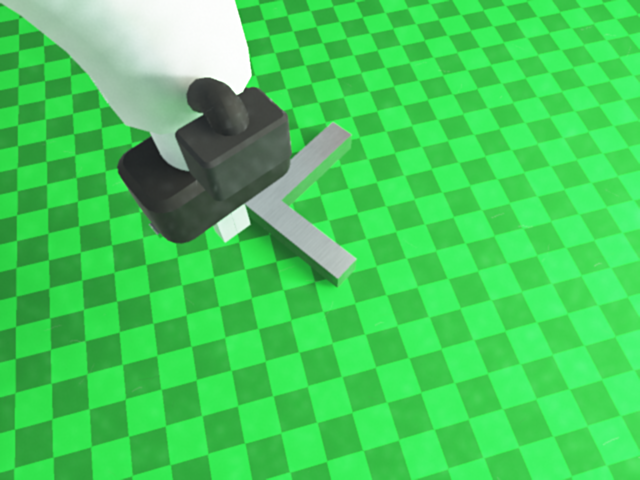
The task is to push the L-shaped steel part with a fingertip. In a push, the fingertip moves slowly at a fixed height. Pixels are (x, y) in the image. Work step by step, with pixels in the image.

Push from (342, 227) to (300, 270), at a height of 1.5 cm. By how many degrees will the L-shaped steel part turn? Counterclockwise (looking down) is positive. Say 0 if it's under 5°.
Center of mass: (303, 201)
Looking along the push, its line passes 5.0 cm left of the center of mass.
Pushing on the left turns it clockwise.
Answer: -30
